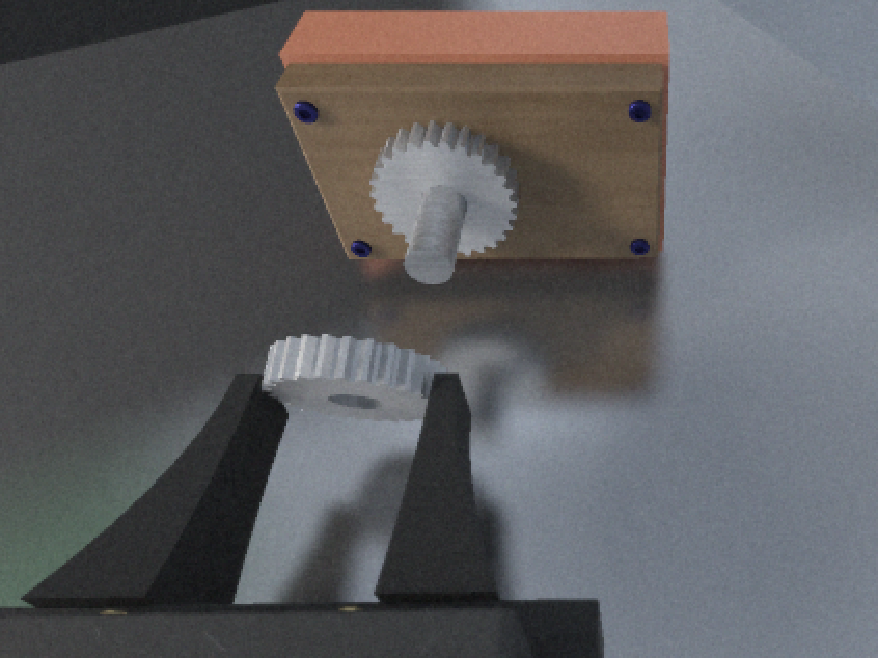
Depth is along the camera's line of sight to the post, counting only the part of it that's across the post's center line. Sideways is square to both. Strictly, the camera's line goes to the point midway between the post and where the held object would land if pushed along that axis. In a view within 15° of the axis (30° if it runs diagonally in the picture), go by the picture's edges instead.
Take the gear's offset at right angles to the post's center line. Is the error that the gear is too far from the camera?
Yes
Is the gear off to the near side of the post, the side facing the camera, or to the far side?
far
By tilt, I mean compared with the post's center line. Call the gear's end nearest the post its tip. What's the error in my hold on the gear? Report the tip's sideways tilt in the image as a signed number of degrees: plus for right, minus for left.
-6°
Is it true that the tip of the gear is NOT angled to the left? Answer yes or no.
no
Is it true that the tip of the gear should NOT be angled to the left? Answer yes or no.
yes
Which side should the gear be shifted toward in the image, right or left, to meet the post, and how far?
Right, 8 mm
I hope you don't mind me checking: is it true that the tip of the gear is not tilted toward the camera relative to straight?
No
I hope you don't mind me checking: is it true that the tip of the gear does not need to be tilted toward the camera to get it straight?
Yes
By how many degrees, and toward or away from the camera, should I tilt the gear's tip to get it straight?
20 degrees, away from the camera.
